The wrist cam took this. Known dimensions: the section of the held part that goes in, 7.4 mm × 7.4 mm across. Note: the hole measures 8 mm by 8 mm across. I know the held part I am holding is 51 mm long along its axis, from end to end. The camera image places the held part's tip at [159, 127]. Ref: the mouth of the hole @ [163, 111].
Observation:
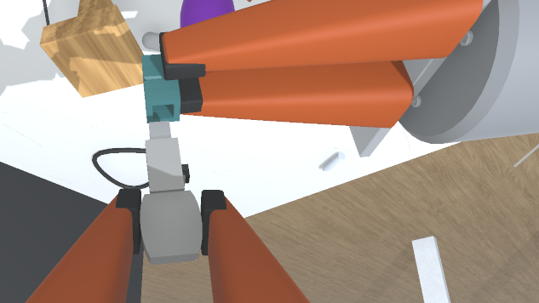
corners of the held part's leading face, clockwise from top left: [148, 122], [169, 120], [168, 132], [149, 134]
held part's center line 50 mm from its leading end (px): [174, 254]
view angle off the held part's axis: 54.5°
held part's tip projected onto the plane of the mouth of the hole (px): [157, 114]
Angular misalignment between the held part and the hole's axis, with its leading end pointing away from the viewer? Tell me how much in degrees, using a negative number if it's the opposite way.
-0.6
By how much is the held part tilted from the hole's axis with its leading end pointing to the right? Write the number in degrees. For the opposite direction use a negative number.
-0.5
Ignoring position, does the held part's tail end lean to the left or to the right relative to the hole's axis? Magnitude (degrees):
right, 0.5°
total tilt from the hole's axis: 0.8°
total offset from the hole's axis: 2.5 mm
